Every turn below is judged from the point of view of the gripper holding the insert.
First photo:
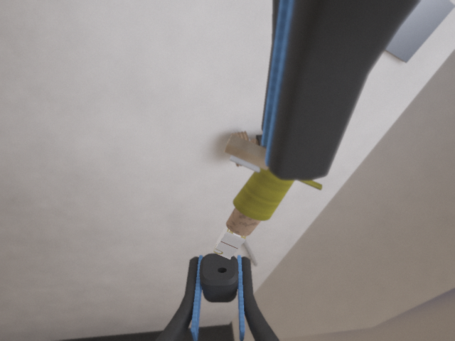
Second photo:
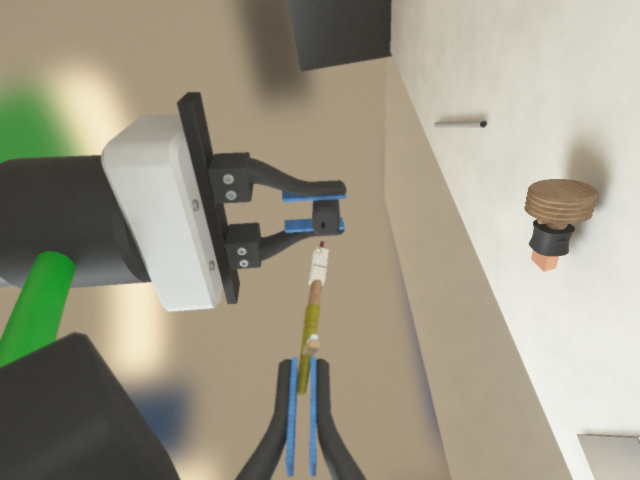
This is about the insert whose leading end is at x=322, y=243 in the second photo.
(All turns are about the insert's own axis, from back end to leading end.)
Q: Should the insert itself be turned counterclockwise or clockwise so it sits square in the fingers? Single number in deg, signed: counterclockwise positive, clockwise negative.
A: 14
